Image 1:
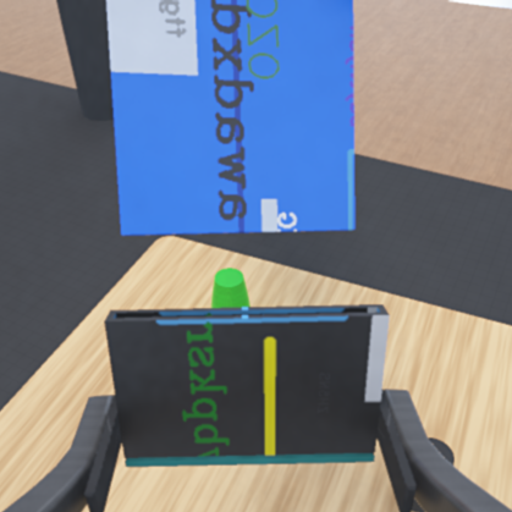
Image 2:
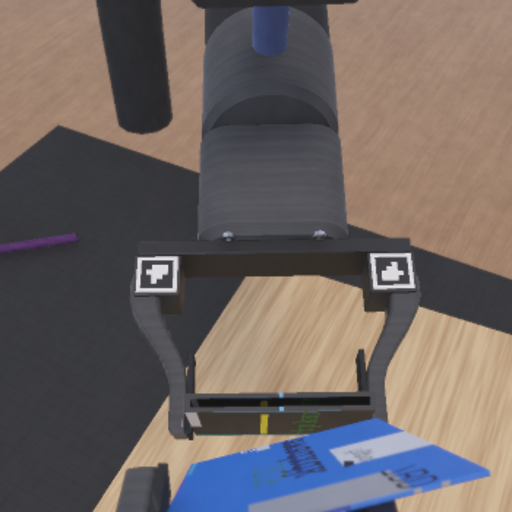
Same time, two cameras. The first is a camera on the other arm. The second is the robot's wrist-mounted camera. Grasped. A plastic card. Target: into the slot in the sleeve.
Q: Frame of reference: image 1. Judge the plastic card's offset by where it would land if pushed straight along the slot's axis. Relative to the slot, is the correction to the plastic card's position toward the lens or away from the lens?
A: Toward the lens
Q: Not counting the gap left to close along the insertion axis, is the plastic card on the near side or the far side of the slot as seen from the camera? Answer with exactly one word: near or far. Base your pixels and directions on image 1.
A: far
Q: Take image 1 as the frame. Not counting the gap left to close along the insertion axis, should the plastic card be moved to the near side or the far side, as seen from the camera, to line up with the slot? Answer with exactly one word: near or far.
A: near
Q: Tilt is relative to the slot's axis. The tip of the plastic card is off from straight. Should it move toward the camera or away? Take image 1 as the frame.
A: away
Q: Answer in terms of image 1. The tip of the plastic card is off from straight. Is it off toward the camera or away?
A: toward
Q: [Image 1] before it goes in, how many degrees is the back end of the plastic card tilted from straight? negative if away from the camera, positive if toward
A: -18°
